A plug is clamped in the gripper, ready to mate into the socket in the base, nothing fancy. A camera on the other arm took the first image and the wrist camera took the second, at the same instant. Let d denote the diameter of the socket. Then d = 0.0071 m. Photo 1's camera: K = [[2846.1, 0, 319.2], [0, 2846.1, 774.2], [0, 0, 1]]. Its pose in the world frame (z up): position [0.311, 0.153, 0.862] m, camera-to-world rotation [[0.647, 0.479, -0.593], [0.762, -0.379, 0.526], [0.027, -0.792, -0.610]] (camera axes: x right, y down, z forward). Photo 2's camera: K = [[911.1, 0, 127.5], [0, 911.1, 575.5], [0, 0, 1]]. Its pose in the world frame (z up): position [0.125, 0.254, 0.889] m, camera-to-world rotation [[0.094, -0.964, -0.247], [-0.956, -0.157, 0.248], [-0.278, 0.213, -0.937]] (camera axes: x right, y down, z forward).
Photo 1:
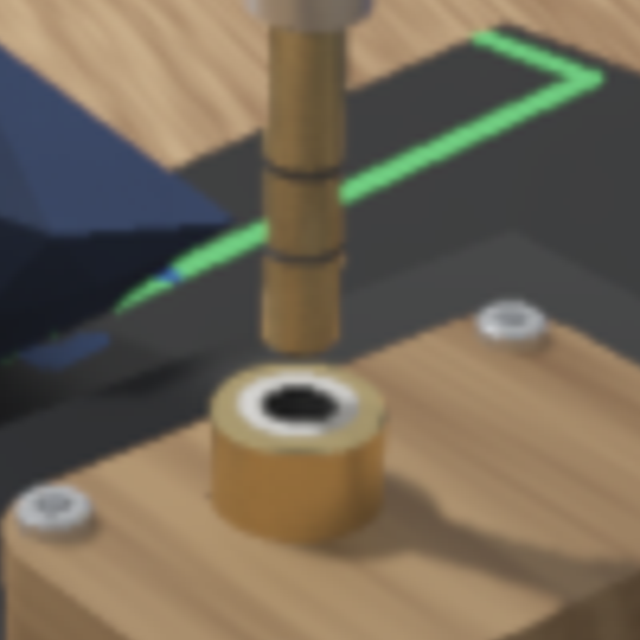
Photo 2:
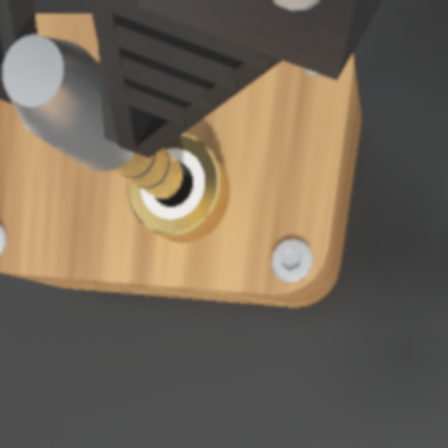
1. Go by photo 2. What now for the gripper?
It's lined up and straight, so push it straight in.
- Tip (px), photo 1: (300, 344)
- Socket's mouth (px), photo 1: (299, 405)
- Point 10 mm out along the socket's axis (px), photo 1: (301, 301)
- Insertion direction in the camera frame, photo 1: [-0.03, 0.79, 0.61]
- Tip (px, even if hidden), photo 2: (163, 177)
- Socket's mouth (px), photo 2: (172, 184)
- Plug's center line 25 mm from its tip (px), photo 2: (115, 138)
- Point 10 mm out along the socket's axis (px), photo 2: (156, 171)
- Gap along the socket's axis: 5.8 mm
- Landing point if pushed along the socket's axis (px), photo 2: (172, 184)
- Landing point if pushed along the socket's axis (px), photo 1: (298, 404)
